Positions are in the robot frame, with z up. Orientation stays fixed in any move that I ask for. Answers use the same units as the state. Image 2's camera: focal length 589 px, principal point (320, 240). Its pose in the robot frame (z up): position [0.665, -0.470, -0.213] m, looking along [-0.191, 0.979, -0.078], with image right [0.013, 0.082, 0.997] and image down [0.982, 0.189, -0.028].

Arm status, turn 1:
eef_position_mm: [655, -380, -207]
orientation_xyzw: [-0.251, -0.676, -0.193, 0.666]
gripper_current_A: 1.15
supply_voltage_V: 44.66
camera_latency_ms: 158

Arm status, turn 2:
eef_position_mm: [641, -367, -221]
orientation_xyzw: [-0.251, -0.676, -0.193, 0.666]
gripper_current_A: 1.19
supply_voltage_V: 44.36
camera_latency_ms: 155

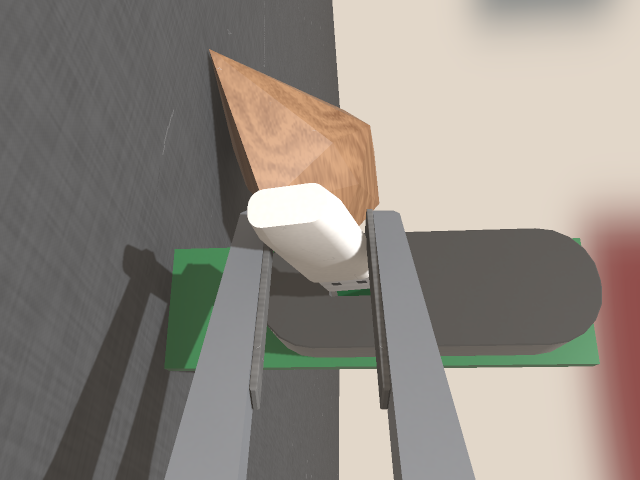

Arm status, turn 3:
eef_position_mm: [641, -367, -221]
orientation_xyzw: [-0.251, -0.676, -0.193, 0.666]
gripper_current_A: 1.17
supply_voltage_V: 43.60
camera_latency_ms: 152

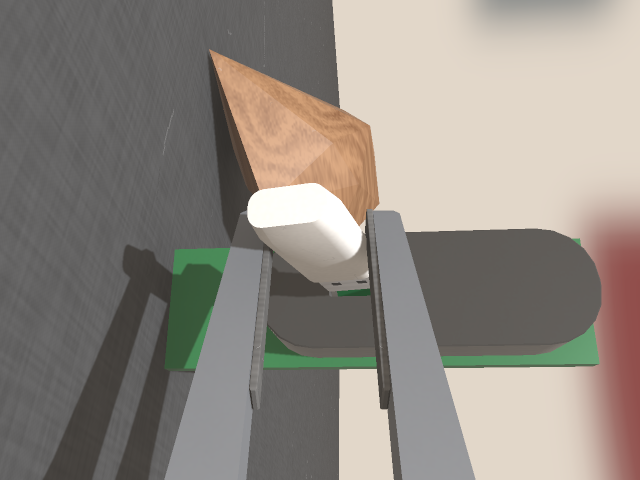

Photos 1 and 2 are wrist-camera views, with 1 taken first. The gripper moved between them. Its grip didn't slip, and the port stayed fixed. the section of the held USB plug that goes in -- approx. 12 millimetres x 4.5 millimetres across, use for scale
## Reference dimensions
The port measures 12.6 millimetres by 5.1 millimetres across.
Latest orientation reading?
[-0.251, -0.676, -0.193, 0.666]
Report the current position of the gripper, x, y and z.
[641, -367, -221]
